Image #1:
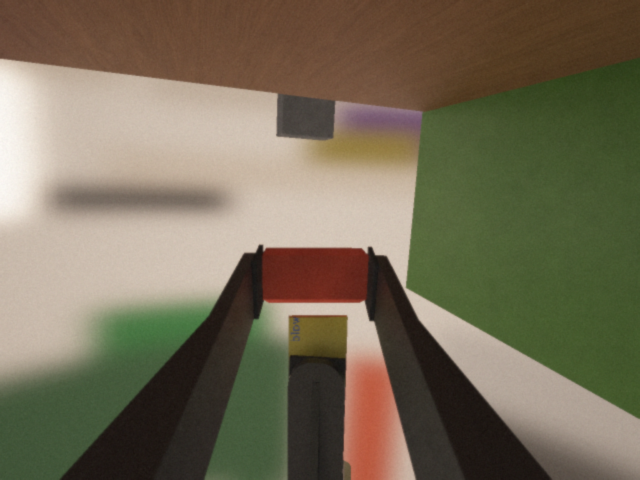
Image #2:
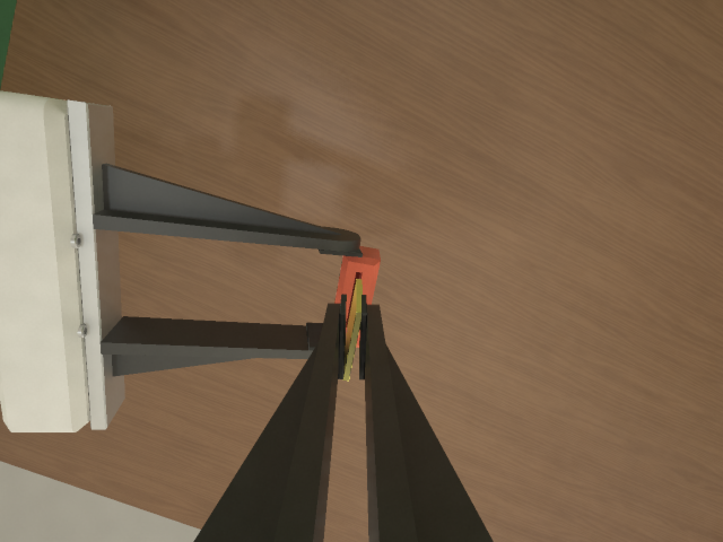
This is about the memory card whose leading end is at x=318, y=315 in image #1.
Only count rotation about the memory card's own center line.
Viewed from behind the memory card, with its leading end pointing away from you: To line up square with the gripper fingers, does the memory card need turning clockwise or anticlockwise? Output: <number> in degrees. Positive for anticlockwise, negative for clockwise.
+9
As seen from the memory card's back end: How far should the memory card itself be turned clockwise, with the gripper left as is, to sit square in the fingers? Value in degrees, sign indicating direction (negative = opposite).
-9
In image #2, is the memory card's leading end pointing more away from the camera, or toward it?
away
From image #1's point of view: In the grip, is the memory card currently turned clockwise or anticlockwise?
anticlockwise
